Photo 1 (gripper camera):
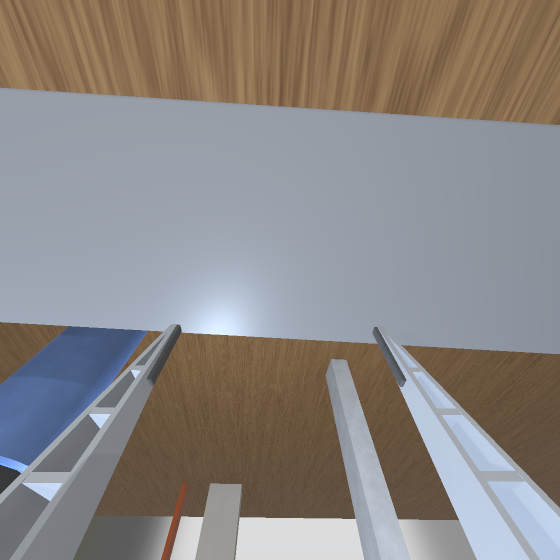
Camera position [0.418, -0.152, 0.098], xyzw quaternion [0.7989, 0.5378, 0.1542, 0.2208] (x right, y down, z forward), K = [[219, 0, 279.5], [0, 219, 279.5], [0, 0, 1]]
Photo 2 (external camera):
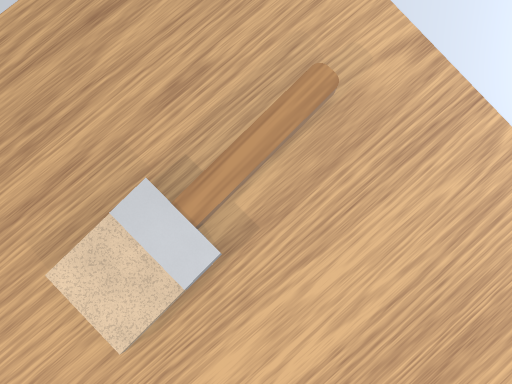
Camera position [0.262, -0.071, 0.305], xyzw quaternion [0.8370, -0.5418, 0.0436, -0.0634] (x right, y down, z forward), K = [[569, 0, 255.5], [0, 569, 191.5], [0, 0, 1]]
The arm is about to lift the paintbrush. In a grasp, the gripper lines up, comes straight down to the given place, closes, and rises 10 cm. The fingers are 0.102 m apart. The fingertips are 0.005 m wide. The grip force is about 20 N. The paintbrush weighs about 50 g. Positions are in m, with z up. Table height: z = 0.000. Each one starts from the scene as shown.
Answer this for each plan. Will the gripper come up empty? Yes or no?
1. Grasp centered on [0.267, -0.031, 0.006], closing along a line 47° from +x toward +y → No
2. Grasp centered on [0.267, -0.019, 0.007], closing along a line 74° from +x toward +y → No
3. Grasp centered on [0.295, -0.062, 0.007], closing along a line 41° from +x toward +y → No
